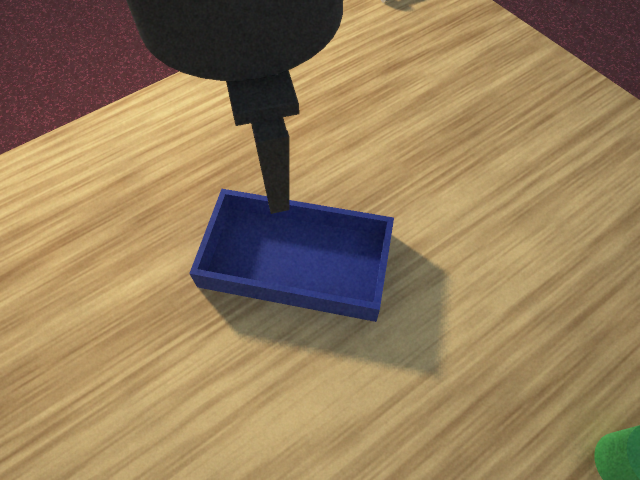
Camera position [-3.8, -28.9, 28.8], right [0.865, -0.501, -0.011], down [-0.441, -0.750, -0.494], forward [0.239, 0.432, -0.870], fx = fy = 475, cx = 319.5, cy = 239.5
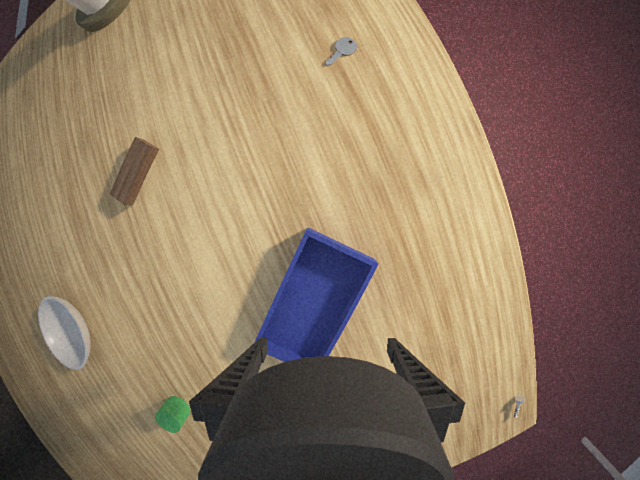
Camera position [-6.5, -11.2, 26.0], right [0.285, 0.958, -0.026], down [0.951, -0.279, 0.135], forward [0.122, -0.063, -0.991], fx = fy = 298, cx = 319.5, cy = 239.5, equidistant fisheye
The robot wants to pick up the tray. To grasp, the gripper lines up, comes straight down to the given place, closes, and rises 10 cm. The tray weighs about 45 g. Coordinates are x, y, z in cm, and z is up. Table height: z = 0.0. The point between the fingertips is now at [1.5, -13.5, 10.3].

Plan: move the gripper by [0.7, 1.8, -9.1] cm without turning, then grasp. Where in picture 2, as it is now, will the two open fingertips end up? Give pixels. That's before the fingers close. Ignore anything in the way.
[308, 299] and [388, 298]

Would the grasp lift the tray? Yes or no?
Yes
